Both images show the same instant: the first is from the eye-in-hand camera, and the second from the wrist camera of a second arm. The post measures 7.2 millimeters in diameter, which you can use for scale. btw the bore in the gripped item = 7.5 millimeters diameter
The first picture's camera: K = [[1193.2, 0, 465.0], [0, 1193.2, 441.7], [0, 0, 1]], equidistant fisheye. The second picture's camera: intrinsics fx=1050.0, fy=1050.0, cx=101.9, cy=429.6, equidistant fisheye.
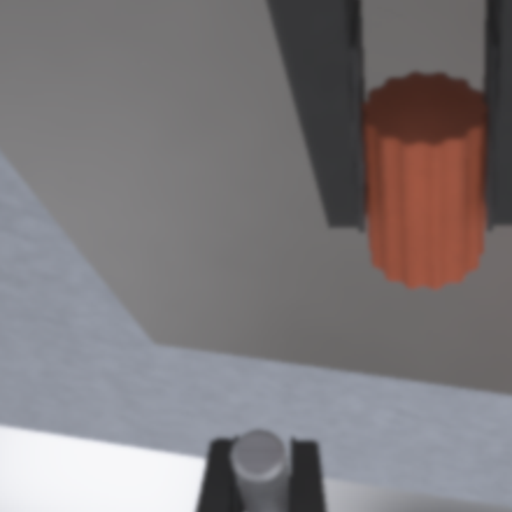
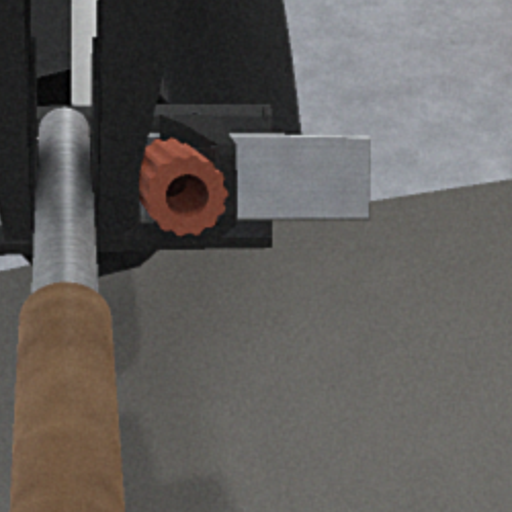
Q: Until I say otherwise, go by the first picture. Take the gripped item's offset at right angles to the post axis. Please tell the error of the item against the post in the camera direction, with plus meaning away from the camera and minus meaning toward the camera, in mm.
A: +20 mm

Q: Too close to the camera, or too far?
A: Too far.

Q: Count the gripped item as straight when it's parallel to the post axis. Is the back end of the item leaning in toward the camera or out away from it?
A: away

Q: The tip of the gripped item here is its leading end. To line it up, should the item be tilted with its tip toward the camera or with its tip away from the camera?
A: Tilt it 17° with its tip away from the camera.

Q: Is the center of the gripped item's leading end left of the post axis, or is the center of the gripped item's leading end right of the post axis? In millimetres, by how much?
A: right, 21 mm

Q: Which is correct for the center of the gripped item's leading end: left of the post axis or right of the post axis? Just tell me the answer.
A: right

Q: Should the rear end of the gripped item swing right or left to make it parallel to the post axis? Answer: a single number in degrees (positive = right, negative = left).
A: 4

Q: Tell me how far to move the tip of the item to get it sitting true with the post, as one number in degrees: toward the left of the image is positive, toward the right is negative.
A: 4°
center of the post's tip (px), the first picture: (258, 453)
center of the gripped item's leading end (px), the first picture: (426, 249)
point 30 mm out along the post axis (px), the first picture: (240, 357)
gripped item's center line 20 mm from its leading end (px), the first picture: (425, 120)
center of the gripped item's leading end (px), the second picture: (187, 195)
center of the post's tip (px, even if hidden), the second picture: (64, 128)
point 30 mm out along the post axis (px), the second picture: (63, 59)
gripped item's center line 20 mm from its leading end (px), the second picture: (167, 176)
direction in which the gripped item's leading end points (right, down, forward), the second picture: [0.11, 0.39, -0.91]
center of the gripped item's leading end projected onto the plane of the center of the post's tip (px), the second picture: (199, 250)
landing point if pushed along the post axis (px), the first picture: (417, 316)

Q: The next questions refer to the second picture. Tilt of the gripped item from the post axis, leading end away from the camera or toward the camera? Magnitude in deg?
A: toward, 16 degrees

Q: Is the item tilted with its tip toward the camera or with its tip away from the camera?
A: It's tilted 16° with its tip toward the camera.
